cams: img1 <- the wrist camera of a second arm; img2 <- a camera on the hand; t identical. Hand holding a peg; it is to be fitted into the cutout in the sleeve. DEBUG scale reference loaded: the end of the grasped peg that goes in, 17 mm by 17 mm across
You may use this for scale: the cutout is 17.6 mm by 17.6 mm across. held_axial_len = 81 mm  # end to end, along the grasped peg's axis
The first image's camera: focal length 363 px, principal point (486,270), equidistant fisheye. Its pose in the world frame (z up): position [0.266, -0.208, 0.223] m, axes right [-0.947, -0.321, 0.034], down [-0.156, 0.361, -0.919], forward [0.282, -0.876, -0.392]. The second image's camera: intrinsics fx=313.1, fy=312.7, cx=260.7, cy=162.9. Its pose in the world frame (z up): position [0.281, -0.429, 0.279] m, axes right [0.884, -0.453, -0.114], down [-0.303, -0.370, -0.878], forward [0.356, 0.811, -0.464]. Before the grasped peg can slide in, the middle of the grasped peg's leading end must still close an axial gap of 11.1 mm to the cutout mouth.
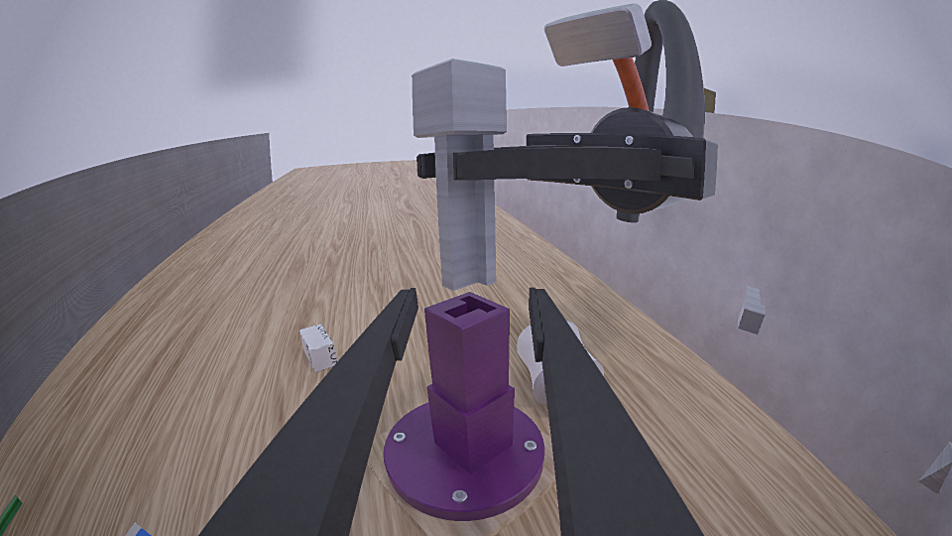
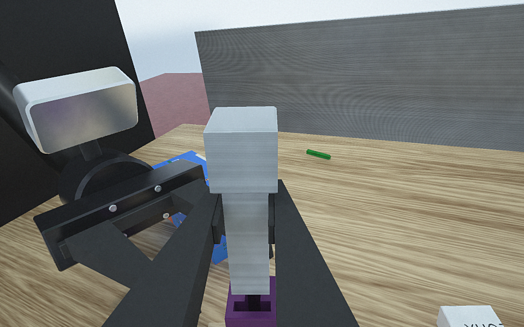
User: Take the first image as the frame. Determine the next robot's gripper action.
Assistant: It's lined up and straight, so slide it straight in.

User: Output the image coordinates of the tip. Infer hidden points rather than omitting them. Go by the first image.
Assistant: (465,282)

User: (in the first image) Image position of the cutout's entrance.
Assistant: (466,308)

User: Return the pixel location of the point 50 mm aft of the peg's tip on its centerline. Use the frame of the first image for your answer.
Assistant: (460,151)

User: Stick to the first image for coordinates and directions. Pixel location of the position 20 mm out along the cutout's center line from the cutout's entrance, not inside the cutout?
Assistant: (464,260)

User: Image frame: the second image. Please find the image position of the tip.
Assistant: (251,279)

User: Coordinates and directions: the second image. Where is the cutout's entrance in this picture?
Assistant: (252,295)

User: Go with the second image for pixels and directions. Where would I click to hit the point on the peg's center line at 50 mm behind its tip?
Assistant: (246,190)

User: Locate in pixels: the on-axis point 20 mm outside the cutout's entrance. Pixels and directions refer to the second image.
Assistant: (250,265)

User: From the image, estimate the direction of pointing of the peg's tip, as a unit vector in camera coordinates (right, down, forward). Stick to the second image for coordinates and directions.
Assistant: [0.02, 0.88, 0.47]

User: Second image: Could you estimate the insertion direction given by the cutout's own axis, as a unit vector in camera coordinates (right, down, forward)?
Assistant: [0.04, 0.88, 0.47]

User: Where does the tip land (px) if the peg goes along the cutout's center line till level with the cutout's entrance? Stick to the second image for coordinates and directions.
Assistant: (252,295)

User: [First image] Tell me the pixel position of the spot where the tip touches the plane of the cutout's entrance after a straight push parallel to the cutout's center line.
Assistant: (466,308)
